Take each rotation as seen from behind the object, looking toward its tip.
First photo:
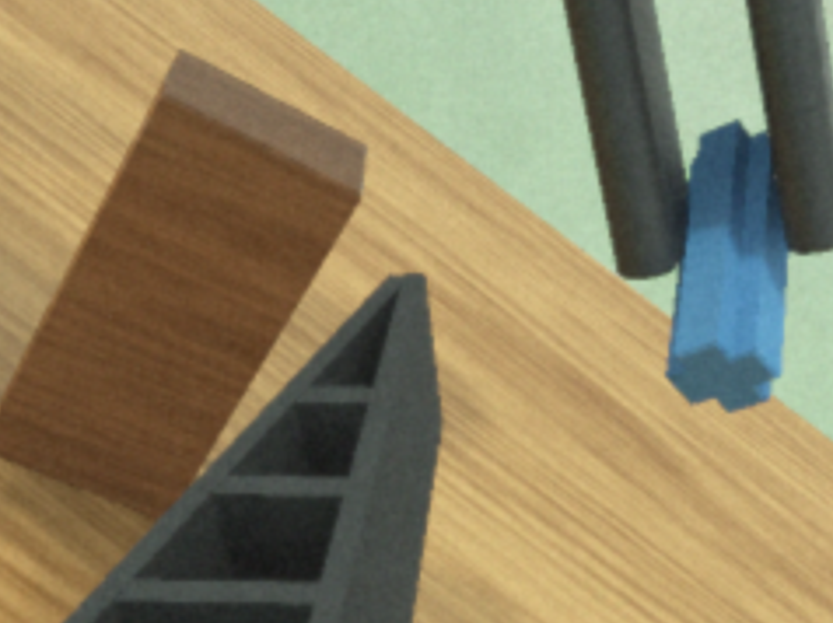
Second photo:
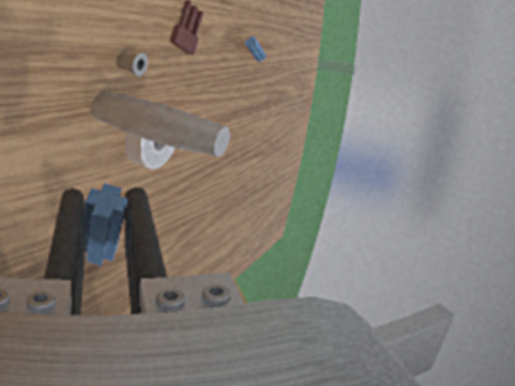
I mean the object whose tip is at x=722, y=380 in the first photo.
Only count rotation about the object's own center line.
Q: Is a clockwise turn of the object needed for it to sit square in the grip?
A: no
